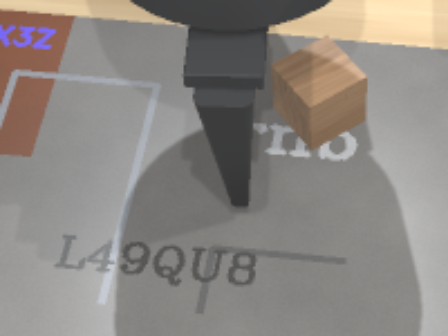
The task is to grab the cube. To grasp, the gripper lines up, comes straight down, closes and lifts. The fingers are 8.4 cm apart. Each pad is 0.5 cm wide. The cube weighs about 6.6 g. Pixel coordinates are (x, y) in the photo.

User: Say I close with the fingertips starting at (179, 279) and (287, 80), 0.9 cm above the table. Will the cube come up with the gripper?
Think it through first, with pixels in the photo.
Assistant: Way in: a finger hits the cube at (293, 56).
Answer: No.
